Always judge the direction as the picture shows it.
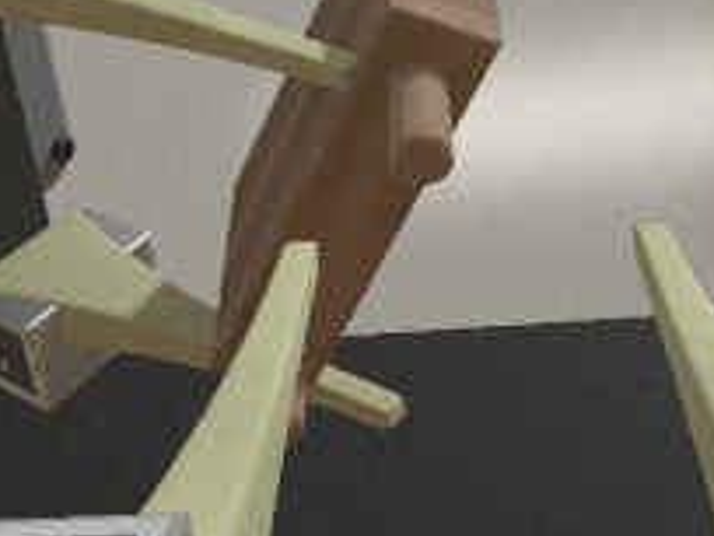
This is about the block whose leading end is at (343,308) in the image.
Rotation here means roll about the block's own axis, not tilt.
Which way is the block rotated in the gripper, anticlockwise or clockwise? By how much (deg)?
Clockwise, 29 deg
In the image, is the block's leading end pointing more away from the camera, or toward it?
Toward
